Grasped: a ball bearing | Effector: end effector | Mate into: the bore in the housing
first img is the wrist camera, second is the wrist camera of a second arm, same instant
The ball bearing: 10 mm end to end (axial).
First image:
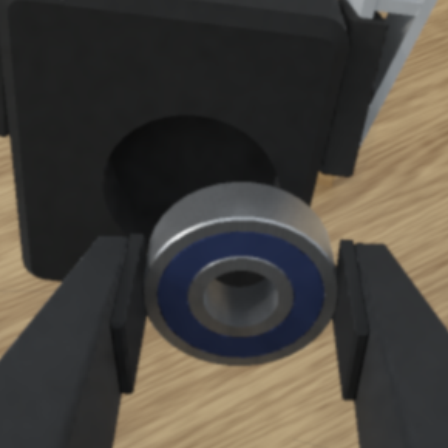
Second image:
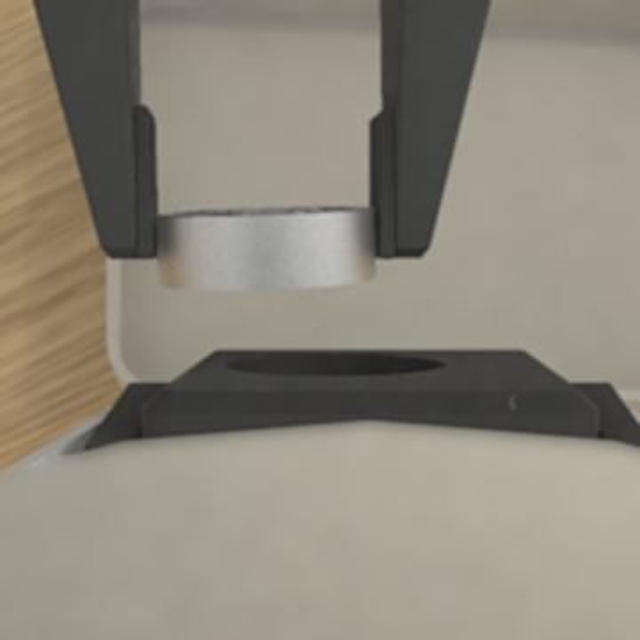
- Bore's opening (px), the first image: [190, 193]
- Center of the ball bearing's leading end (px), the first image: [239, 260]
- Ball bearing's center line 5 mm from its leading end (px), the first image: [240, 279]
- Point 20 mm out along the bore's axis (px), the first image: [180, 269]
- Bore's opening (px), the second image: [334, 364]
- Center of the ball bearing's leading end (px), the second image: [268, 280]
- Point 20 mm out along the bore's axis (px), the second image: [333, 218]
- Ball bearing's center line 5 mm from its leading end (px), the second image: [266, 244]
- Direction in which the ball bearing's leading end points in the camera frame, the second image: [0.03, 0.98, 0.21]
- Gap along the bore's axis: 11.5 mm
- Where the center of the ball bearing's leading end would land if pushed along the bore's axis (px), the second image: [269, 361]
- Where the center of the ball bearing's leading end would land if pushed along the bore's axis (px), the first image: [241, 218]

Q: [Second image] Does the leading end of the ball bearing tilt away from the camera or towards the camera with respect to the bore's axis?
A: Away

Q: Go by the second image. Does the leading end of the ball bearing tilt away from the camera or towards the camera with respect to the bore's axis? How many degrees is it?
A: Away, 3°

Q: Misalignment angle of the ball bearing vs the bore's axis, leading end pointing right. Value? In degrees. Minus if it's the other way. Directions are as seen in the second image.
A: 2

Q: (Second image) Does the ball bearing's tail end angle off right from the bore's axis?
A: No

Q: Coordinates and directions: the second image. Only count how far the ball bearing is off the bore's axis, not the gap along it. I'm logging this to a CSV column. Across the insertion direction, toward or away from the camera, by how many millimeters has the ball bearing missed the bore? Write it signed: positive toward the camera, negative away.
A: -4.8

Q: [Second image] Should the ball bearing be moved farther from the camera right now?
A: No

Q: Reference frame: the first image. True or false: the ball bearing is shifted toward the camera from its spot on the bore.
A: False

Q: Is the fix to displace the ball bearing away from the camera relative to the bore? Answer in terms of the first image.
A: No
